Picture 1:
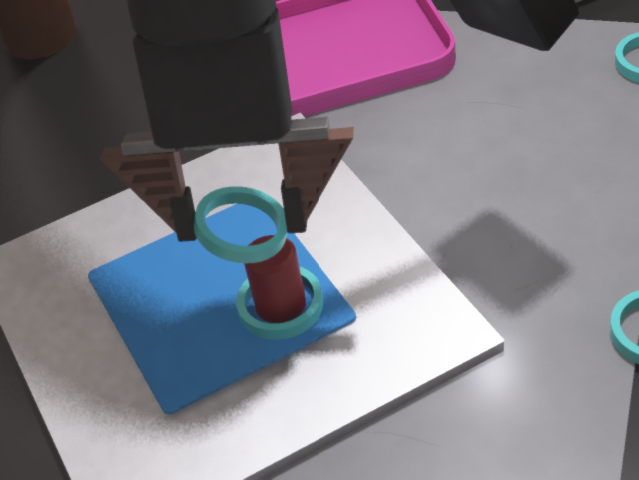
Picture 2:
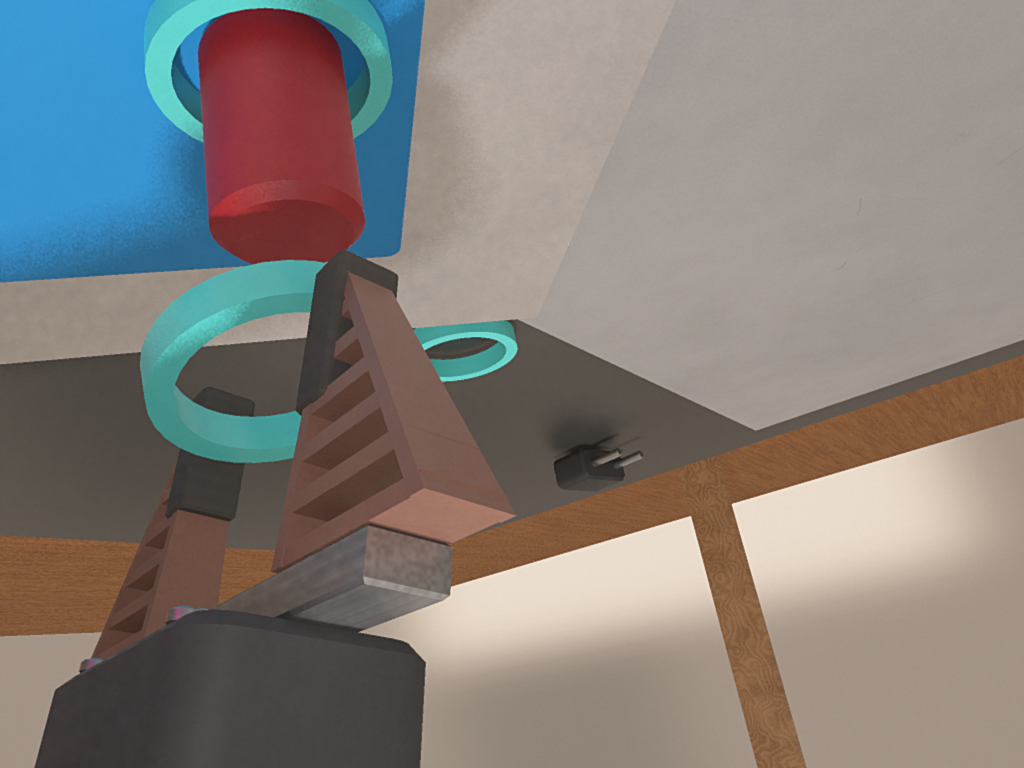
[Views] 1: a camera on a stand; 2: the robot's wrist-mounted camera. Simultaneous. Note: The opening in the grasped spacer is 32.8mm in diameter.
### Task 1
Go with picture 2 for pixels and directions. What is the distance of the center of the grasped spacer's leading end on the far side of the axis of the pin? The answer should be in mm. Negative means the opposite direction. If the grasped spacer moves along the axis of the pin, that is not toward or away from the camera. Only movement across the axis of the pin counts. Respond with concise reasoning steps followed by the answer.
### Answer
Picture 2: leading end at (277, 353), pin at (290, 236)
Picture 1: leading end at (239, 229), pin at (268, 251)
Let g be the gap along the axis, d the offset away from picture 2's camera, and s the offset to the right in picture 2
s ≈ -3.8 mm
In picture 2 it looks 18.2 mm out along the axis: 0.84 g + 0.54 d + 0.01 s = 18.2
In picture 1 it looks -10.0 mm across the axis (right is positive): -0.96 d + 0.28 s = -10.0
Solving: g = 15.7 mm, d = 9.3 mm
Answer: +9.3

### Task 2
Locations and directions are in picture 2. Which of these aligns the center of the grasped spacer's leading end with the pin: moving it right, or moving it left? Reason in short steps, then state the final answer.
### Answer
Leading end at (277, 353), pin at (290, 236)
Gap along the axis ≈ 15.7 mm
Pushed straight on, it lands at (269, 268)
Its miss has a component of 24.0 px left
Scale that way ≈ 6.36 px/mm
Offset = 24.0 / 6.36 = 3.8 mm
Answer: Right

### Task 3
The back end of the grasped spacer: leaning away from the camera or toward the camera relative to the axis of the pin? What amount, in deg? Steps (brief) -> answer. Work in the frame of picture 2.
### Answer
If it were straight, the grasped spacer would be seen about 65° from end-on
It's seen about 49° from end-on
Its back end leans 65 - 49 = 16° toward the camera, so its leading end points away from the camera
Answer: Toward, 16°

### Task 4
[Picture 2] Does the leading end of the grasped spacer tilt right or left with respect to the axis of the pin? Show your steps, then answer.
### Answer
Leading end at (277, 353)
10 mm back along its center line: (289, 401)
If it were straight, that would be at (282, 410)
The difference has a component of 8.4 px right
At about 6.67 px/mm, that's 8.4 / 6.67 = 1.3 mm
Its back end leans asin(1.3 / 10) = 7° that way, so its leading end points left
Answer: Left
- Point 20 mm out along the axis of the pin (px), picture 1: (261, 219)
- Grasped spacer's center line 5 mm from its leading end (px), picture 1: (241, 221)
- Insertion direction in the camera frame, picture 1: [0.12, 0.69, 0.71]
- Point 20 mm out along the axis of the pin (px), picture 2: (302, 350)
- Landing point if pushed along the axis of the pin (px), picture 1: (246, 254)

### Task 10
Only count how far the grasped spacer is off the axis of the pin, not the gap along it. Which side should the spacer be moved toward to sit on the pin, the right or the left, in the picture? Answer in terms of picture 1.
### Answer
right

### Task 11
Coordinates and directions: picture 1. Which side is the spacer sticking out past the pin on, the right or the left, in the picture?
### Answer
left
